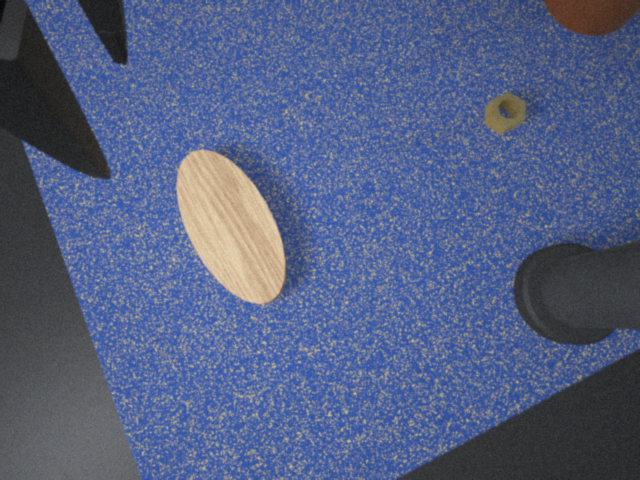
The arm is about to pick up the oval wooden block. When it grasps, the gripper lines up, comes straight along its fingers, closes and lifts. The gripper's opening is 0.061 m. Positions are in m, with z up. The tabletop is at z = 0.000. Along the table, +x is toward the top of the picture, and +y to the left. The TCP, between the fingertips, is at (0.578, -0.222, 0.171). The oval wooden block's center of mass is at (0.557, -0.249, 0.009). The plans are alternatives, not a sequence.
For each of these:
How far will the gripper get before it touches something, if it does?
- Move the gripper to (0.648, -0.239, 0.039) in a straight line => All the way
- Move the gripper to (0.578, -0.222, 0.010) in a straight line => About 0.154 m
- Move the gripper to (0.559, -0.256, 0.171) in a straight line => All the way
